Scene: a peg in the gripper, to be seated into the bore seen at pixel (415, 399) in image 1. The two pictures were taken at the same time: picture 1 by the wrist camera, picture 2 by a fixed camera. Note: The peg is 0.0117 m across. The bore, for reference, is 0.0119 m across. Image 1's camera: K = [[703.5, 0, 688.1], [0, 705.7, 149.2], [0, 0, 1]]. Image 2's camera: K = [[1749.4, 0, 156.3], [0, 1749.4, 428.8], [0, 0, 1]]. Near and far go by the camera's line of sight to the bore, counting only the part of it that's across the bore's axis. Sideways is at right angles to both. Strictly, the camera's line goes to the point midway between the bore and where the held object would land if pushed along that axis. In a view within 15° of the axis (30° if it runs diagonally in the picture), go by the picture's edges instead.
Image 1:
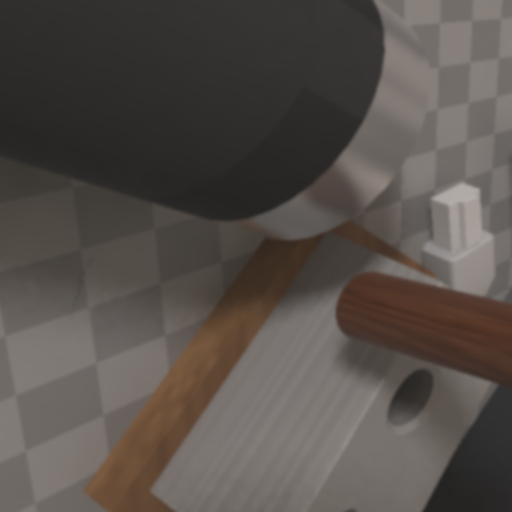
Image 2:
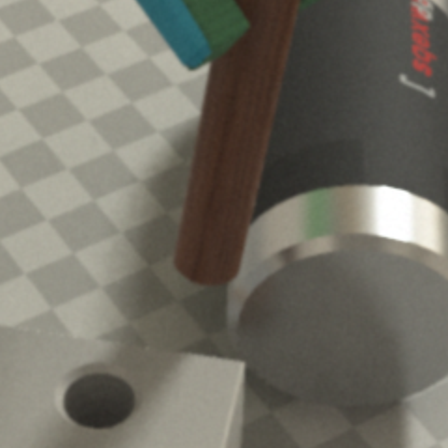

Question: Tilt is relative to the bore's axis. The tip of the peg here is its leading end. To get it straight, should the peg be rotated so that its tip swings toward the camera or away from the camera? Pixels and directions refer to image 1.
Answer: Toward the camera
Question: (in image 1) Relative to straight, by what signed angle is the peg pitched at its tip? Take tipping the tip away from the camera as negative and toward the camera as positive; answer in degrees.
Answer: -10°
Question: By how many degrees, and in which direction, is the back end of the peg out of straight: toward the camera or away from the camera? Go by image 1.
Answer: 10°, toward the camera
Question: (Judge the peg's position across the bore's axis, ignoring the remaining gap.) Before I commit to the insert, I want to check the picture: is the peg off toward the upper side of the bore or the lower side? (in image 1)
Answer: It's off toward the upper side in the picture.
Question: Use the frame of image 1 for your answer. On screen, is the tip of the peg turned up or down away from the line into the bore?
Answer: down
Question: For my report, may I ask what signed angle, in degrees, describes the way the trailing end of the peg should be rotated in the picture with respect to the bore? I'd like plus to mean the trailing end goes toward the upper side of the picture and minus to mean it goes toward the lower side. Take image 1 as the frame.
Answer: -6°
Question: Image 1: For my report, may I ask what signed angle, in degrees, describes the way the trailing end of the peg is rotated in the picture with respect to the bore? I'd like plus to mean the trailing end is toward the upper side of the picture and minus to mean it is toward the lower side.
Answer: +6°
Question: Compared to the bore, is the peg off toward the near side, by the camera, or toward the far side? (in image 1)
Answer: Toward the near side, 31 mm.
